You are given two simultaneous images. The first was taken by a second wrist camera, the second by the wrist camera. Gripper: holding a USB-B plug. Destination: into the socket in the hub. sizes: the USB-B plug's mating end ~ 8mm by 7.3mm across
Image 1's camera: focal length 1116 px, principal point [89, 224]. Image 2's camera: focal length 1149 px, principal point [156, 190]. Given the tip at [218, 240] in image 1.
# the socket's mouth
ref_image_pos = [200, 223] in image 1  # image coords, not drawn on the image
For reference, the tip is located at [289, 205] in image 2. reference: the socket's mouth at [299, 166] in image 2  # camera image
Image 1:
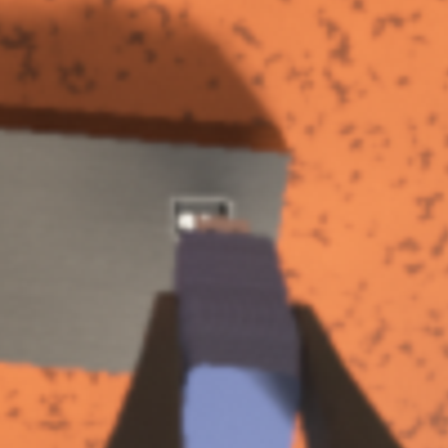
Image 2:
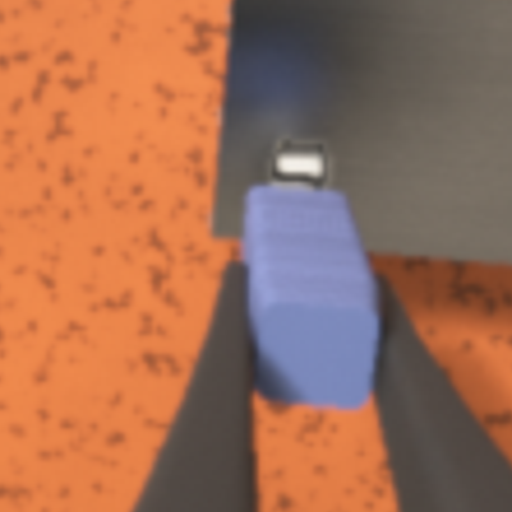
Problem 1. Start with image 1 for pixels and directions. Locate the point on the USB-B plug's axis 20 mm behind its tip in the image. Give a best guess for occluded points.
[225, 298]
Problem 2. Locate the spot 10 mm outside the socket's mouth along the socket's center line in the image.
[202, 248]
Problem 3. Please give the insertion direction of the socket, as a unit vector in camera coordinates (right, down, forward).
[0.06, -0.37, 0.93]
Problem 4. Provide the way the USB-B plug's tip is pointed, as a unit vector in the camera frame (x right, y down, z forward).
[0.06, -0.37, 0.93]
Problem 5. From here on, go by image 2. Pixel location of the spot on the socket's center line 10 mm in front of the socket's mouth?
[304, 186]
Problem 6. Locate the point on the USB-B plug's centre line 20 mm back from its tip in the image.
[298, 255]
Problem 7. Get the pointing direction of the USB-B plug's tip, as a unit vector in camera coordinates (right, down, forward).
[0.06, -0.30, 0.95]
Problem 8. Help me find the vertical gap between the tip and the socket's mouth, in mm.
12
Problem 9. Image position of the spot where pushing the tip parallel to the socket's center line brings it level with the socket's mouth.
[285, 180]
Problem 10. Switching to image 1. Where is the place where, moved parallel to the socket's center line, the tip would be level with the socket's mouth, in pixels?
[214, 210]
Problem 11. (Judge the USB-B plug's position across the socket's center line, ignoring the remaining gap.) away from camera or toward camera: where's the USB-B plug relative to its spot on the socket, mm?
toward camera, 2 mm
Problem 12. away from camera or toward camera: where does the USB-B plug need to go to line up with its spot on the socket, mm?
away from camera, 2 mm
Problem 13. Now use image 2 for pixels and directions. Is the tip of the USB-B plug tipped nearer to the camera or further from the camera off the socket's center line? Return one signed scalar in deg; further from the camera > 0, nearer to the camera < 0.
0
